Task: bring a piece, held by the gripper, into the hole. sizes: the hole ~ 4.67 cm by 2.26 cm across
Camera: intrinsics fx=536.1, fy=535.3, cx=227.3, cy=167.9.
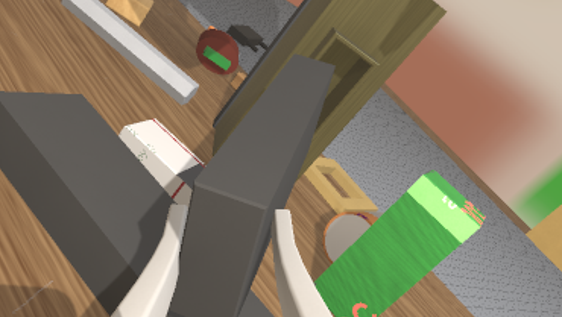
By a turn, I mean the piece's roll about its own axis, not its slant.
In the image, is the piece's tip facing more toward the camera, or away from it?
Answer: away
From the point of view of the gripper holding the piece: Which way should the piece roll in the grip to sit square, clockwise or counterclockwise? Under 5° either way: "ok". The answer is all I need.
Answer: counterclockwise
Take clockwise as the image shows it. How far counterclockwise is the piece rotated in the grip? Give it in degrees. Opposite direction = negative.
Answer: -10
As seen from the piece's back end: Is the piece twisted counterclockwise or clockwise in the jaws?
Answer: clockwise
